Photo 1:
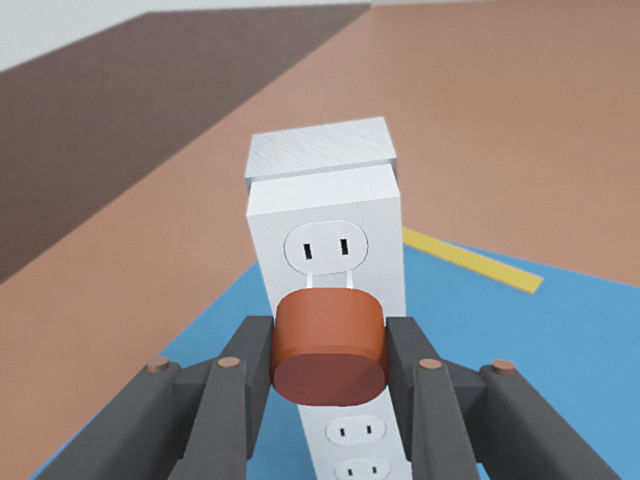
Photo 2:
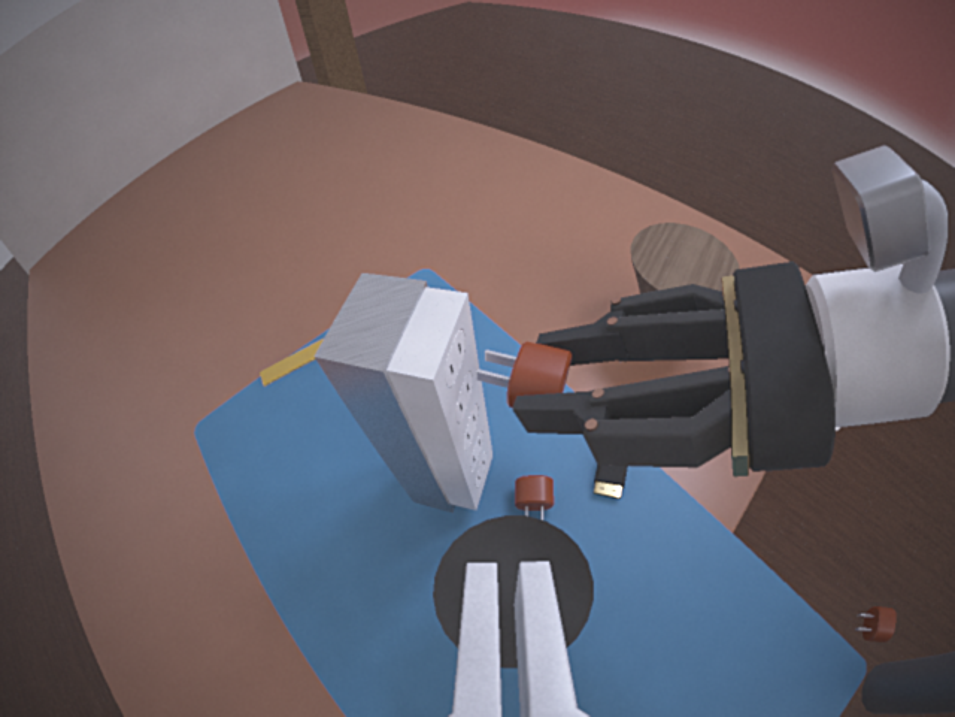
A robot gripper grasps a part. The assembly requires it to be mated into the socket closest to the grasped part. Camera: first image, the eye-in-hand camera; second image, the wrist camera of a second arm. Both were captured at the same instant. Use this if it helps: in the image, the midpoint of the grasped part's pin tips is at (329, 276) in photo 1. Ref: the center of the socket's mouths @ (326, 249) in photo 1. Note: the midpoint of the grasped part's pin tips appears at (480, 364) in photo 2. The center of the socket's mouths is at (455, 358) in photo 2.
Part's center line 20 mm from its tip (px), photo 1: (329, 322)
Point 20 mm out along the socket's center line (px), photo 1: (328, 288)
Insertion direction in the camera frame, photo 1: [-0.03, -0.59, 0.80]
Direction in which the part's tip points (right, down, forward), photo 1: [0.02, -0.62, 0.78]
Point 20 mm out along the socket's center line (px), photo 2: (496, 365)
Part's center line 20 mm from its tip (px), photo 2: (521, 374)
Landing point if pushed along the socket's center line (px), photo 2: (456, 360)
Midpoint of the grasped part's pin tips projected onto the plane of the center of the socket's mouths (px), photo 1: (328, 253)

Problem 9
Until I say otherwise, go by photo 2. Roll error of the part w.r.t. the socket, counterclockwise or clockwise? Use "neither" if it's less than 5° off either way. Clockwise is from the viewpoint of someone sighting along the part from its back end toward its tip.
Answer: Clockwise

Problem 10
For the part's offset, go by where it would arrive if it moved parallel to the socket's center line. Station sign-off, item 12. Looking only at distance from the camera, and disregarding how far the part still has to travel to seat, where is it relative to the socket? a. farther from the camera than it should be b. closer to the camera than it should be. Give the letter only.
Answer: a

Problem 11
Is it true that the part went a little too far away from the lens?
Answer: Yes

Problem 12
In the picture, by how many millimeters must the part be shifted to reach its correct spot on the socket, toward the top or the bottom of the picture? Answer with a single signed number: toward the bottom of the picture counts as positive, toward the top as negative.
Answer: -1 mm

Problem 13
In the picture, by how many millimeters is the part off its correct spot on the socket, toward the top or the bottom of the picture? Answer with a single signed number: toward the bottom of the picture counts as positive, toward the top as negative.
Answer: +1 mm

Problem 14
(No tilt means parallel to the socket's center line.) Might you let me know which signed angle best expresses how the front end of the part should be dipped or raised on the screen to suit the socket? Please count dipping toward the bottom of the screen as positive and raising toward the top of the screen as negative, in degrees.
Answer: +3°

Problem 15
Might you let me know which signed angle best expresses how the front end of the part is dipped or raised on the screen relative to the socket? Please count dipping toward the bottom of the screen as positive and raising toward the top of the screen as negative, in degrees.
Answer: -3°
